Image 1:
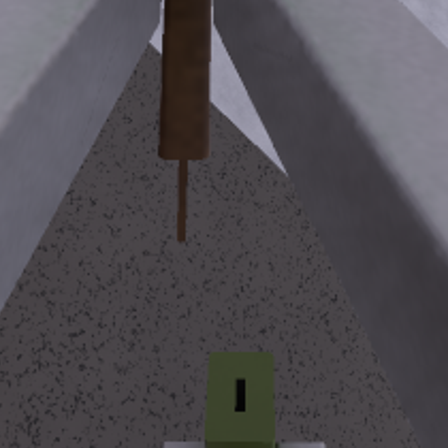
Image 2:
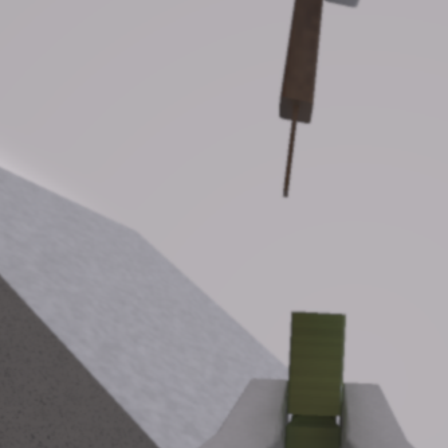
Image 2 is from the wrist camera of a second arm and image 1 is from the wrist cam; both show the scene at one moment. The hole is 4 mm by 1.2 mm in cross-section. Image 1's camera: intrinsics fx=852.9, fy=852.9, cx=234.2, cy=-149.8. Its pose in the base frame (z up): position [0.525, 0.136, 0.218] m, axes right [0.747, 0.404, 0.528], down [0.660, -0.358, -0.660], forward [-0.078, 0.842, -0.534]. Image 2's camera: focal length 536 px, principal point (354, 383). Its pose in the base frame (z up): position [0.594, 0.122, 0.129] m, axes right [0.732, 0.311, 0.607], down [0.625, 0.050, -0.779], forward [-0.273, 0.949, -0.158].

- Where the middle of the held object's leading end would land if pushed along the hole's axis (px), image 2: (279, 319)
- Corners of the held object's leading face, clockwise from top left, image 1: (177, 217), (185, 217), (185, 242), (177, 242)
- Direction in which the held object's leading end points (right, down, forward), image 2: [-0.12, 0.99, -0.02]
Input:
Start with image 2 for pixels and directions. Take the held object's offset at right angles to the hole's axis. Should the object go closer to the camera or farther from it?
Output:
Closer
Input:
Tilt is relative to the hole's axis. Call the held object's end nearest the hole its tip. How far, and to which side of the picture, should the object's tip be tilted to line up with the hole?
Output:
4.2° to the right
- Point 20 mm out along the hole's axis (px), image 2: (324, 190)
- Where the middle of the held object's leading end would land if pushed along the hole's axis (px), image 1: (190, 351)
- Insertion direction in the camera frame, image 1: [0.03, 0.92, 0.40]
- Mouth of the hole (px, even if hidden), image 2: (318, 317)
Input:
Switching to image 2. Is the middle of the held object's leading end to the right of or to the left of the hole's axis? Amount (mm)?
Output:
Left, 6.3 mm
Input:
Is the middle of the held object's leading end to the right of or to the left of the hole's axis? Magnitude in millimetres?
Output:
Left, 6.3 mm
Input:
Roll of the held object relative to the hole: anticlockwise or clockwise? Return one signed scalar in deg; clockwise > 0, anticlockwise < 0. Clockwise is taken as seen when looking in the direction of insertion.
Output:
-5.1
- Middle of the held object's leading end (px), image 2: (285, 193)
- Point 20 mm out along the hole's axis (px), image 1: (235, 276)
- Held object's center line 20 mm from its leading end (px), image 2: (299, 76)
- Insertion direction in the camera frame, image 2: [-0.05, 1.00, -0.01]
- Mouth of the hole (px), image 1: (240, 394)
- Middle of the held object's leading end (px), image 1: (181, 229)
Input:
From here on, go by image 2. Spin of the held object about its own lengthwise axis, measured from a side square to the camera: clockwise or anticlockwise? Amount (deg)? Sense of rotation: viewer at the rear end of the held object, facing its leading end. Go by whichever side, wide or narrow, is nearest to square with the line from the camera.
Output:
Unclear from this view: probably between 16.0° clockwise and 13.0° anticlockwise. A closer look or another angle would help.
